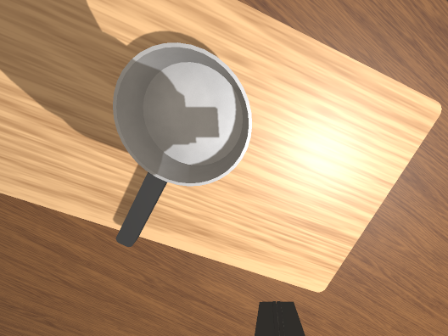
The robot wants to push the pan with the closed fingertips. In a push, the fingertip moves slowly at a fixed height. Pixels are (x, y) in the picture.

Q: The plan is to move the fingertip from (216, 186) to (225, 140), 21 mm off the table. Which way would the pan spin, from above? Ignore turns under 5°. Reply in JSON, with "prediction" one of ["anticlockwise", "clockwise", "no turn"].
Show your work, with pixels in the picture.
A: In the picture, it goes mostly up.
The center of mass is at (187, 124).
The push's line passes right of the center of mass.
Pushing up, right of the center of mass, turns it counterclockwise.
Answer: {"prediction": "anticlockwise"}
